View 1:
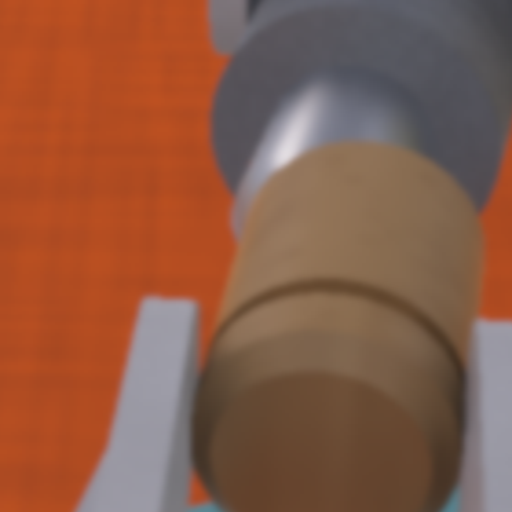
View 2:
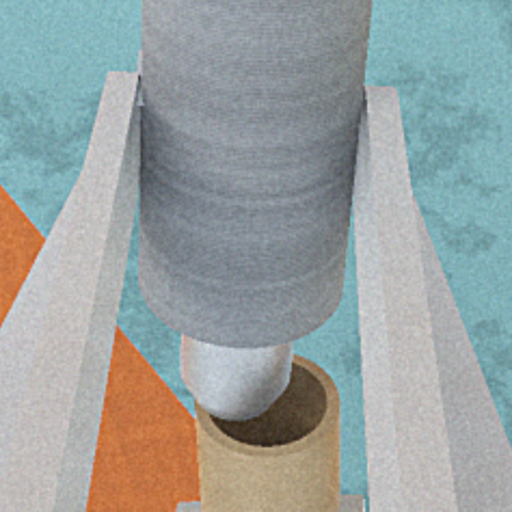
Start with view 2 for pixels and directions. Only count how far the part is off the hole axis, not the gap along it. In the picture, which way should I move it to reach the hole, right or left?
right

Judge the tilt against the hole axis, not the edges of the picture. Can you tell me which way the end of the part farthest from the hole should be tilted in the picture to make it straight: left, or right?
Left

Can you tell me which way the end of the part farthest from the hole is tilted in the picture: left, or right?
Right

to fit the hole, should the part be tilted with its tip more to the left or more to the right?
right

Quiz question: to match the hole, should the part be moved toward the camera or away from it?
Toward it

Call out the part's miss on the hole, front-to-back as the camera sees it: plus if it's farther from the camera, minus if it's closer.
+1.3 mm

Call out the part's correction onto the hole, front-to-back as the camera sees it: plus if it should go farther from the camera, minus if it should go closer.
-1.3 mm
